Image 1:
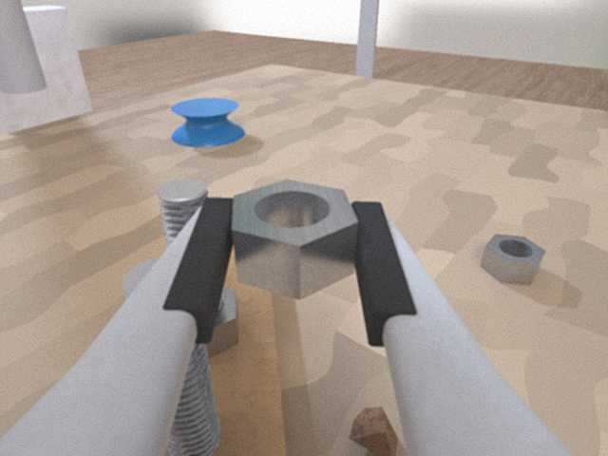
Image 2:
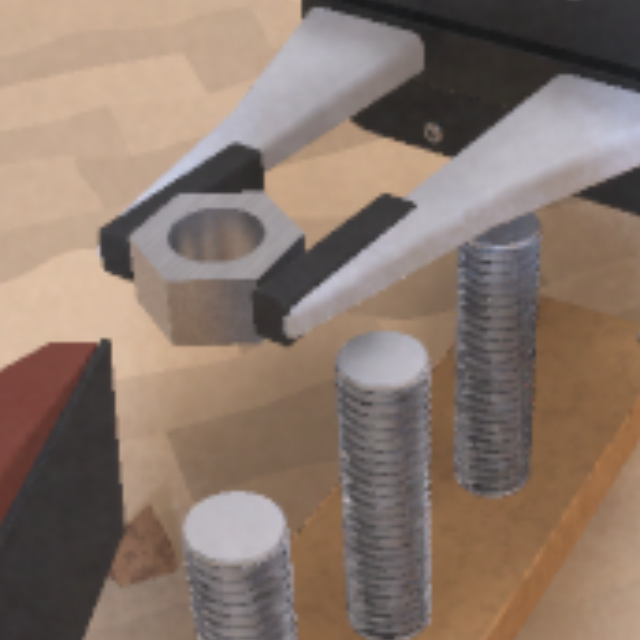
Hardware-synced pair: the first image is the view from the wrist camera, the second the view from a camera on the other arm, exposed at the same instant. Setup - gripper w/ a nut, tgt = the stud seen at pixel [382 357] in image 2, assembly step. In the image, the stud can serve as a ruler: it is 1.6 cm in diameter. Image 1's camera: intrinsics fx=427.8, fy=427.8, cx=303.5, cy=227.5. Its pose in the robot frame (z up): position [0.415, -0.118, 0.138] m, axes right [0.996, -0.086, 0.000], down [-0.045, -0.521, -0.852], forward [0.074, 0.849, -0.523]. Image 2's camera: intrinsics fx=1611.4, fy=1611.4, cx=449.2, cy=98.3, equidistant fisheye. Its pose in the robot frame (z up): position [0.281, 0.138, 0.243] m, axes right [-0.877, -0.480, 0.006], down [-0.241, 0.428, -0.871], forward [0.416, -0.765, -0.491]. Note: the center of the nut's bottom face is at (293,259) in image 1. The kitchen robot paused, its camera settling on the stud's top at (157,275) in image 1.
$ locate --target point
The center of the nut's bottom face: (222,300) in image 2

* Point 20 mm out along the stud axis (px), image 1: (140,196)
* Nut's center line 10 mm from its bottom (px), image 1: (292,222)
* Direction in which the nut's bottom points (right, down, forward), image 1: [0.00, 0.85, 0.52]
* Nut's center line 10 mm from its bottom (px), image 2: (217,252)
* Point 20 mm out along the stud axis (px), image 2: (379,257)
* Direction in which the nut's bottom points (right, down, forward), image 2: [-0.01, 0.87, 0.49]
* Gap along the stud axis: 1 mm
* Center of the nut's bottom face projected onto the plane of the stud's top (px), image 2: (222,306)
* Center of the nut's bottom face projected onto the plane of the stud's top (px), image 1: (293,264)
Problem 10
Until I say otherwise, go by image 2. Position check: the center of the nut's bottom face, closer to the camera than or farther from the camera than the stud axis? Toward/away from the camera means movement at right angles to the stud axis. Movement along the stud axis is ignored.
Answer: Farther
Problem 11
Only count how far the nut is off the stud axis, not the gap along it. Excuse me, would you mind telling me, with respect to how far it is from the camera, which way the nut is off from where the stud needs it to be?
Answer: Too far from the camera
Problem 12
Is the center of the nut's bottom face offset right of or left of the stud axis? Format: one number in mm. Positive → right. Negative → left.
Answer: -26
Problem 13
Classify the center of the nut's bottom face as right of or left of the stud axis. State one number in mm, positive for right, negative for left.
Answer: -26
